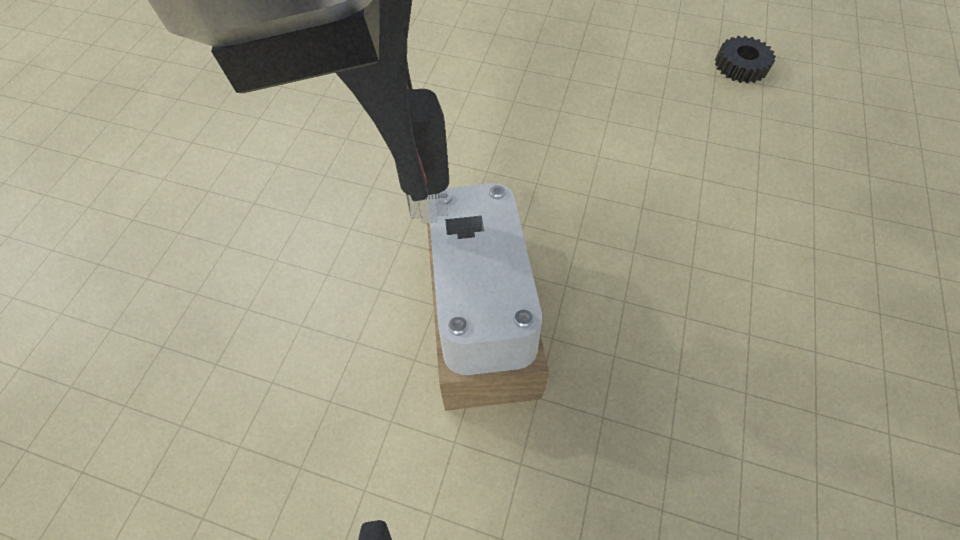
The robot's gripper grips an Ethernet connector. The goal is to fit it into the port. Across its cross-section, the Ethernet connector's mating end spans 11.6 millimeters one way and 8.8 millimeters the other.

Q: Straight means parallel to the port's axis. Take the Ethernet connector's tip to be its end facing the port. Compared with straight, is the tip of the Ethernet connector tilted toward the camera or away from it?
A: The tip is tilted 9° away from the camera.
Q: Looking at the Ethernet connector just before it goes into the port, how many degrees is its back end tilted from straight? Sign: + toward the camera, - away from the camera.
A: +9°
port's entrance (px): (464, 225)
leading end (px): (428, 209)
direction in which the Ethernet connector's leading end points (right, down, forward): [0.01, 0.49, 0.87]
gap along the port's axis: 8.5 mm
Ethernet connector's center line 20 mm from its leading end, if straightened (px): (421, 157)
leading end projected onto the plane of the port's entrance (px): (431, 227)
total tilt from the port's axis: 9 degrees
